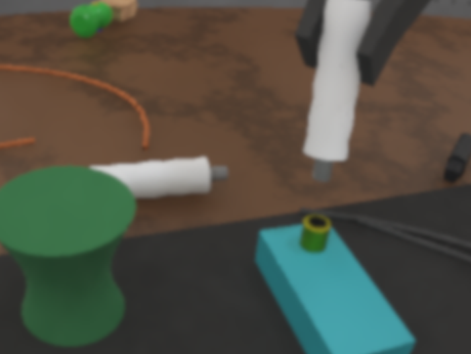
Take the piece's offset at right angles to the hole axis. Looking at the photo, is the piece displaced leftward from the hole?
Yes

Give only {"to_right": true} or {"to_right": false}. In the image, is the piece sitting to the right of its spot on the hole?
{"to_right": false}

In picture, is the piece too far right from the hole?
No

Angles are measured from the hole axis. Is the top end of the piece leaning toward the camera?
No

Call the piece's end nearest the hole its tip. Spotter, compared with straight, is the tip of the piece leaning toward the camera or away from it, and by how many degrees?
Toward the camera, 13°

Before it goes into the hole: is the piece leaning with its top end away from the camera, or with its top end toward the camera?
away

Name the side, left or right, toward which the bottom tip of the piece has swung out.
right

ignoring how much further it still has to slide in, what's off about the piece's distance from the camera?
it's too far

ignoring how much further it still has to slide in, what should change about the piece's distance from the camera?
make it closer

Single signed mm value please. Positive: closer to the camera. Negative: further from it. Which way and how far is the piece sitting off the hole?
-11.1
